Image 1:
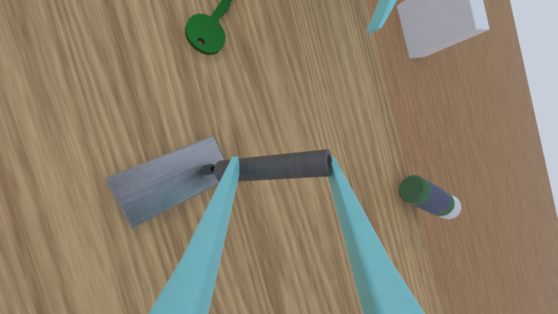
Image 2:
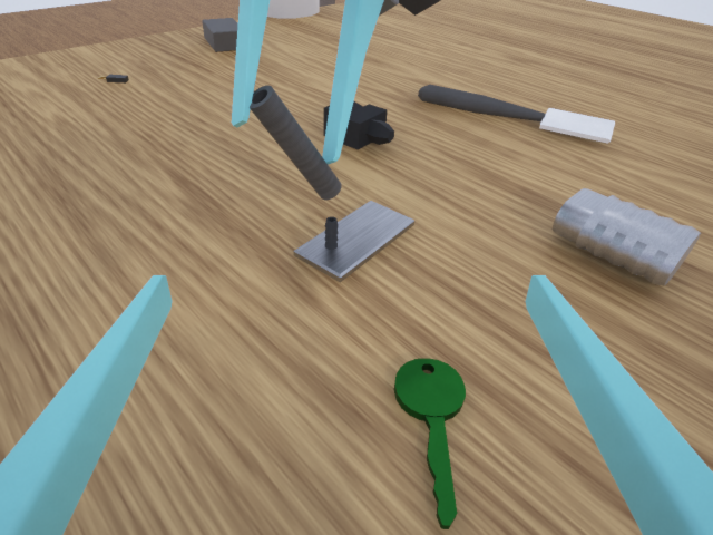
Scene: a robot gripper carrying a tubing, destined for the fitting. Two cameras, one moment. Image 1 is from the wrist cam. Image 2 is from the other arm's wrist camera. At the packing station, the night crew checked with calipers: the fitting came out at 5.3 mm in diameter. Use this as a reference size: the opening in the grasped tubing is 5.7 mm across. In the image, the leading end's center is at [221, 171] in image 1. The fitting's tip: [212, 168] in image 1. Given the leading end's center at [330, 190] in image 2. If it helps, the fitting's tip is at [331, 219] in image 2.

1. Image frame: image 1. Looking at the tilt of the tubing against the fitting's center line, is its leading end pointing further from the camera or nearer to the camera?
nearer

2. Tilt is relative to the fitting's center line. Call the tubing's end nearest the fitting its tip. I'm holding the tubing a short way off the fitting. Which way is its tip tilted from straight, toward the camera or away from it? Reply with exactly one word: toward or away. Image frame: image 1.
toward

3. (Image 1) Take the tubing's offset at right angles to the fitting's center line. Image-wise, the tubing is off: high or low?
Low

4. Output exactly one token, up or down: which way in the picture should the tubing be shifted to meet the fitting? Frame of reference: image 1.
up

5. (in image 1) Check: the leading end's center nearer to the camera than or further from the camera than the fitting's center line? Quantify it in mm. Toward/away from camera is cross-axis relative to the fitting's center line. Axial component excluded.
0 mm

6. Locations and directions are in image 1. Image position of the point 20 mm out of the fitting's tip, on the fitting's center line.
[228, 166]

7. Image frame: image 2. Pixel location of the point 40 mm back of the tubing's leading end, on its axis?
[271, 111]

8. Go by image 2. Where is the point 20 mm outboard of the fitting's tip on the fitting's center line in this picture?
[332, 173]

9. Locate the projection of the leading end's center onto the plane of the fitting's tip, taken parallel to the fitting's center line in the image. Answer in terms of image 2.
[330, 217]

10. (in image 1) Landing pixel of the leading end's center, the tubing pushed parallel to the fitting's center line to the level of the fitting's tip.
[212, 172]
